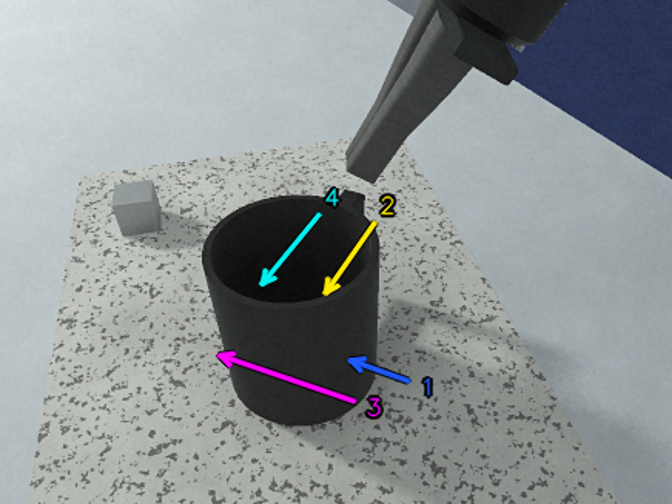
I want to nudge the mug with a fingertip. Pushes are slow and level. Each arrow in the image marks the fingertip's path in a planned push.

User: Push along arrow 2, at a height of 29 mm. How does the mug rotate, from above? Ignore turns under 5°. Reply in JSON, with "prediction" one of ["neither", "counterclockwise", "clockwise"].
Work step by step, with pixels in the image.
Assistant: The push goes from [374, 223] to [325, 292].
In the image, it goes mostly down.
The center of mass is at [304, 311]. Projected to the push's height, it's at [305, 319].
The push's line passes through the center of mass.
Pushing down, through the center of mass, slides it with almost no turn.
Answer: {"prediction": "neither"}
